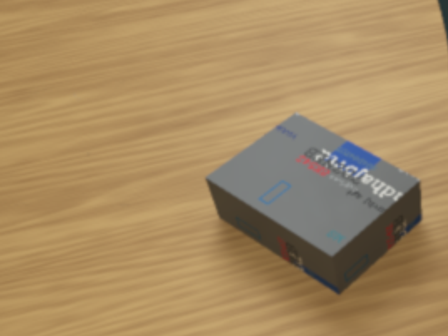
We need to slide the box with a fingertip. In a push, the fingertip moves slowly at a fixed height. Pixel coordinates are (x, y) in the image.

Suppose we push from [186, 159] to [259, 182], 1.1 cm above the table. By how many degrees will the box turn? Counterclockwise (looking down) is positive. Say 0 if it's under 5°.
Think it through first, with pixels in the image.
In the image, it goes mostly right.
The center of mass is at [316, 199].
The push's line passes through the center of mass.
Pushing right, through the center of mass, slides it with almost no turn.
Answer: 0
